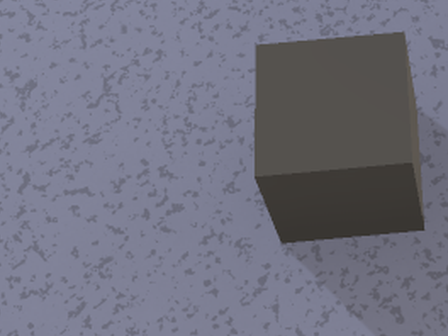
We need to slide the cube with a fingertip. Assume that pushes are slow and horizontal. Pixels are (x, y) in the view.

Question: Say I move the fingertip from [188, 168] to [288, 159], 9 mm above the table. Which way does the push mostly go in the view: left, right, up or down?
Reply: right

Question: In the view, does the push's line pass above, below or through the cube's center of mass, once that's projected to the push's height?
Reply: Through it

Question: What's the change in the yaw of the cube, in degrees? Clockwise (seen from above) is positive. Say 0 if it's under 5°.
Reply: 0
